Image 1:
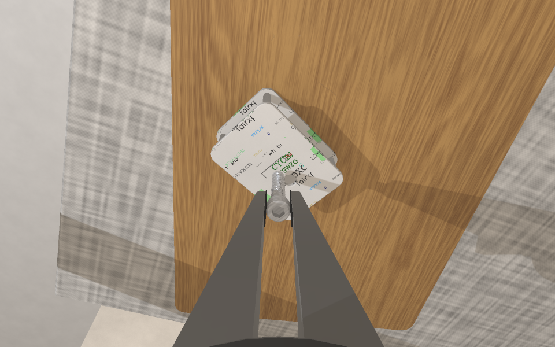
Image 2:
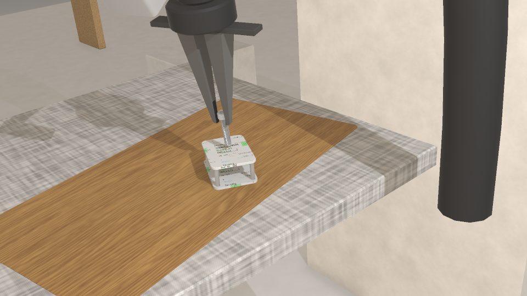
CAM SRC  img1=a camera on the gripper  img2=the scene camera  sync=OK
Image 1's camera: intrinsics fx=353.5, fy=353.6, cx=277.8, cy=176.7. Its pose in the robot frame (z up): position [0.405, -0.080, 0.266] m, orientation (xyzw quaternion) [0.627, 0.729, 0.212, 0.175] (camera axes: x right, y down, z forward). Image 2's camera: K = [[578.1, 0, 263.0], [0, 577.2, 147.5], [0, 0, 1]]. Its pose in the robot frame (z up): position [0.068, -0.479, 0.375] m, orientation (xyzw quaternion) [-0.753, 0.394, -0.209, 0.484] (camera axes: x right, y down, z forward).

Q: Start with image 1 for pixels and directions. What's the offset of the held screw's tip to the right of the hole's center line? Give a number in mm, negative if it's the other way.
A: -7

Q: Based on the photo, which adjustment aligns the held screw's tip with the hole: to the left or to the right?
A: right

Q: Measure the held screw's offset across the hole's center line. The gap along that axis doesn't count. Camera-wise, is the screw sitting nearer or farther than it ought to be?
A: nearer

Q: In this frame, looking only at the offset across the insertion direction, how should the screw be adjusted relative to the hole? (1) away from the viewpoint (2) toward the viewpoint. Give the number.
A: 1

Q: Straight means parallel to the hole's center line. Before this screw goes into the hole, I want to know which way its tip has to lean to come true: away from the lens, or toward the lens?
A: Toward the lens

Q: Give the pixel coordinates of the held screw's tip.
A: [278, 176]

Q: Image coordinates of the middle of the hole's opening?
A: [290, 180]

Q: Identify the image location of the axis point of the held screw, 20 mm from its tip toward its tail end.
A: [278, 190]

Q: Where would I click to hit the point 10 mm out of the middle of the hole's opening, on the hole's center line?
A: [290, 189]

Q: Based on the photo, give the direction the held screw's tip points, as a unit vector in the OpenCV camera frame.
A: [0.00, -0.41, 0.91]

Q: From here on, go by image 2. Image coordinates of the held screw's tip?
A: [228, 144]

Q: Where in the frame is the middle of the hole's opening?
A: [226, 145]

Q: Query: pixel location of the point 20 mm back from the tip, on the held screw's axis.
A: [225, 129]

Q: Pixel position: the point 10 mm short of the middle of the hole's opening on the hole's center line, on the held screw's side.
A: [225, 138]

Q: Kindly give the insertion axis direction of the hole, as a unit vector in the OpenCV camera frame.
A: [0.07, 0.89, 0.44]

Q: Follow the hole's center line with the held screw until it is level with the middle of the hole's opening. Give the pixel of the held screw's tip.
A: [228, 149]

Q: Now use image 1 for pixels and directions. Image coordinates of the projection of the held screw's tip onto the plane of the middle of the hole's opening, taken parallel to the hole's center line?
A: [278, 170]

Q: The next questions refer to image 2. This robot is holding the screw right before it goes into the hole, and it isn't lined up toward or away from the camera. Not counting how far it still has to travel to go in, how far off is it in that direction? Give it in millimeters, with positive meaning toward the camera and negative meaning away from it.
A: +11 mm

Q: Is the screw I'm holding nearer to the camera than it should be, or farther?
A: It's nearer than it should be.

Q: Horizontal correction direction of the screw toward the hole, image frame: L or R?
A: L

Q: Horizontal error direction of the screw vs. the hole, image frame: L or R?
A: R
